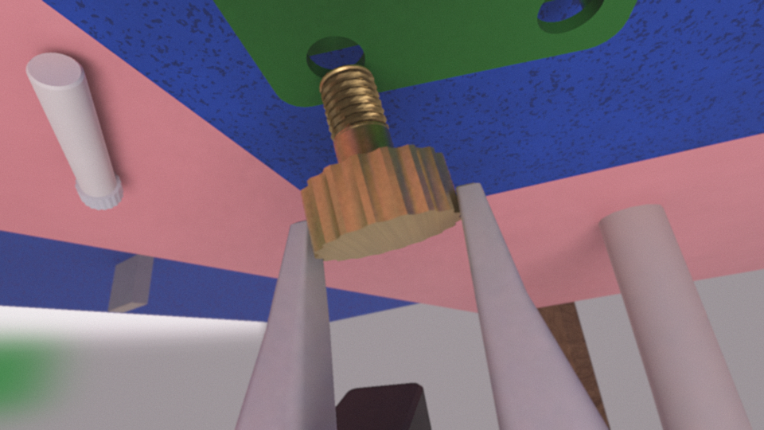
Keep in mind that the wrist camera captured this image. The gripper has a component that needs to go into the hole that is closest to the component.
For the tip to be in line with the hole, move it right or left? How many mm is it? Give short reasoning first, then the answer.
Tip at (345, 81), hole at (336, 60)
Gap along the axis ≈ 4.0 mm
Pushed straight in, it lands at (345, 71)
Its miss has a component of 8.2 px right
Scale that way ≈ 3.56 px/mm
Offset = 8.2 / 3.56 = 2.3 mm
=> left, 2.3 mm
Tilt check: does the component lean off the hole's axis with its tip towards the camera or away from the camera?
towards
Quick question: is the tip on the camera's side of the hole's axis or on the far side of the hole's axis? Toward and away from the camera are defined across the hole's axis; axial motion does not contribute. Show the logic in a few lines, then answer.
Tip at (345, 81), hole at (336, 60)
Gap along the axis ≈ 4.0 mm
Pushed straight in, it lands at (345, 71)
Its miss has a component of 11.2 px away from the camera
Scale that way ≈ 2.67 px/mm
Offset = 11.2 / 2.67 = 4.2 mm
=> far side
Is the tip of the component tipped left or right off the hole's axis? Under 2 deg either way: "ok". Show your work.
Tip at (345, 81)
30 mm back along its center line: (372, 177)
If it were straight, that would be at (352, 175)
The difference has a component of 20.3 px right
At about 3.88 px/mm, that's 20.3 / 3.88 = 5.2 mm
Its rear end leans asin(5.2 / 30) = 10° that way, so its tip points left
=> left
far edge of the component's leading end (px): (346, 96)
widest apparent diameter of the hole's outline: 59 px
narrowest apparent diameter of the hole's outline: 45 px
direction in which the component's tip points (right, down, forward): [-0.26, -0.93, 0.26]
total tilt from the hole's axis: 12 deg
